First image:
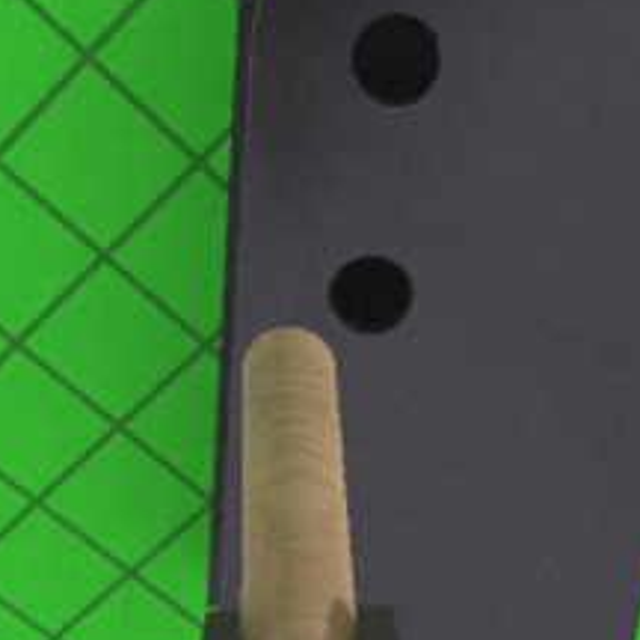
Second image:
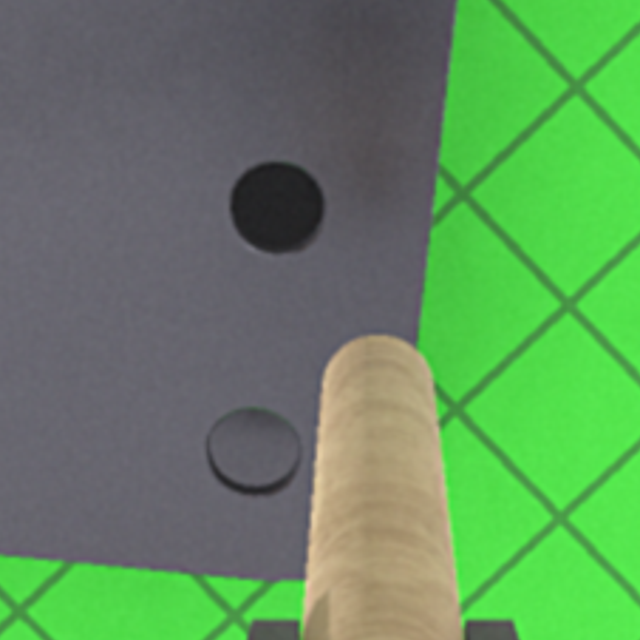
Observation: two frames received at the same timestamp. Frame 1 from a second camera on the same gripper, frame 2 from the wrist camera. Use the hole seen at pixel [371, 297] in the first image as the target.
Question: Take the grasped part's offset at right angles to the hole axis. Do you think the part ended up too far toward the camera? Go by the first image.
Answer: Yes

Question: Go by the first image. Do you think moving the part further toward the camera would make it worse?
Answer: Yes

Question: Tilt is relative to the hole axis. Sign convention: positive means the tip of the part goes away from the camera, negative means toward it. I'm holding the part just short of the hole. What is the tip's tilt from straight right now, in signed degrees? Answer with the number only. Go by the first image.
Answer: -3

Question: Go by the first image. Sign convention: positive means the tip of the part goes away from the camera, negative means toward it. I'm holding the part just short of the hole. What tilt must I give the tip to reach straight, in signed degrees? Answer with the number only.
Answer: 3

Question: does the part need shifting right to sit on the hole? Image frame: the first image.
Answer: yes
